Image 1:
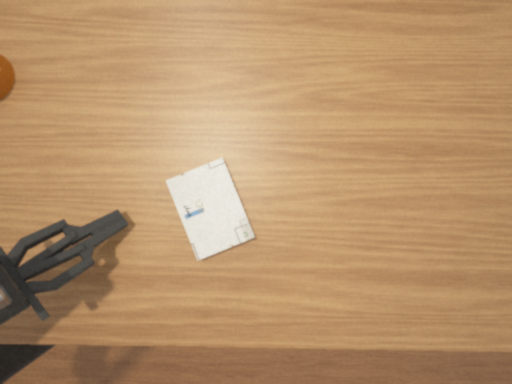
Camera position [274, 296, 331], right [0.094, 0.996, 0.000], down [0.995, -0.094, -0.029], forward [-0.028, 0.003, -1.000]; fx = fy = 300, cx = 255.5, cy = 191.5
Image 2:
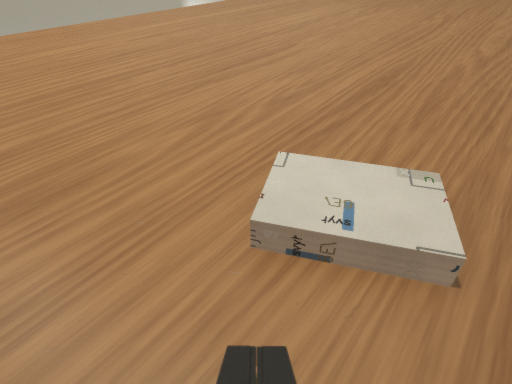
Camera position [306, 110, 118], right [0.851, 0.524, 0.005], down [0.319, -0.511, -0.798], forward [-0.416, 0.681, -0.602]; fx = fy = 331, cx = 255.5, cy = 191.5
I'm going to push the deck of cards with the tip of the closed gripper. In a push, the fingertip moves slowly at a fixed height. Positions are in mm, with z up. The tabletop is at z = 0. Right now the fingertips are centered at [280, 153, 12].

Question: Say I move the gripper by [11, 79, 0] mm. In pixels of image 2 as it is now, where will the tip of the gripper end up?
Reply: [366, 230]

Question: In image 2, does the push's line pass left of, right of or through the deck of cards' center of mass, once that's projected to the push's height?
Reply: Right of it

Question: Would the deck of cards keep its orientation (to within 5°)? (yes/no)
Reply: no
